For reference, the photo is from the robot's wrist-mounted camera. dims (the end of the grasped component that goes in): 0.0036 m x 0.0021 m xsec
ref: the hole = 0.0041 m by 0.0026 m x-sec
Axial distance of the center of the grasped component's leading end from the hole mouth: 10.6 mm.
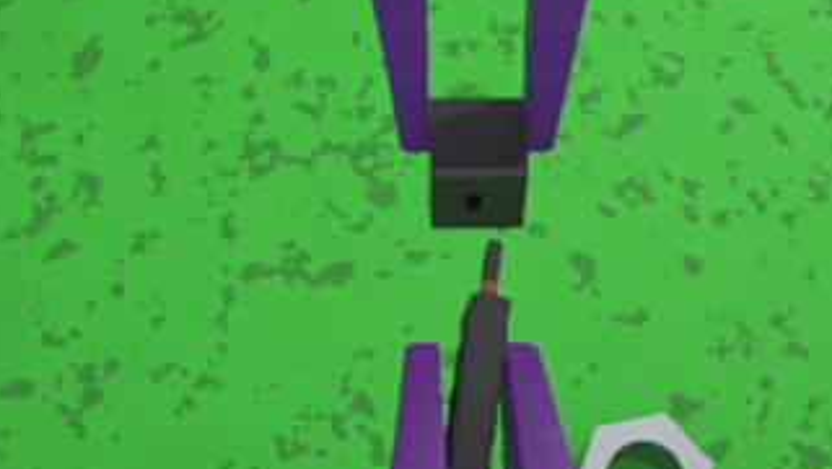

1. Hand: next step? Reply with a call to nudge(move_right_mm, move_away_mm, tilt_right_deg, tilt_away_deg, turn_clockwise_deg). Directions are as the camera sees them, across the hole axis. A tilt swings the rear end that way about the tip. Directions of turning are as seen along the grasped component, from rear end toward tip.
nudge(-2.8, 2.9, 7, -3, -10)
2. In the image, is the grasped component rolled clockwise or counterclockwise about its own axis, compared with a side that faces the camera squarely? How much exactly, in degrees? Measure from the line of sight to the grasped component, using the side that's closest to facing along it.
Unclear from this view: probably between 27° clockwise and 14° counterclockwise. A closer look or another angle would help.
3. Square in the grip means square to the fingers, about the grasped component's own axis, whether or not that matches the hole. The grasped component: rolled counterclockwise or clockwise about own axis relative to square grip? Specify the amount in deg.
Hard to tell from this view: somewhere between 30° clockwise and 11° counterclockwise. A closer look or another angle would help.
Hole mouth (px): [474, 203]
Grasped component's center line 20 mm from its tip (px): [478, 369]
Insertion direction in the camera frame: [0.07, -0.72, 0.69]
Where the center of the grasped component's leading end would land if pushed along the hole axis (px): [491, 190]
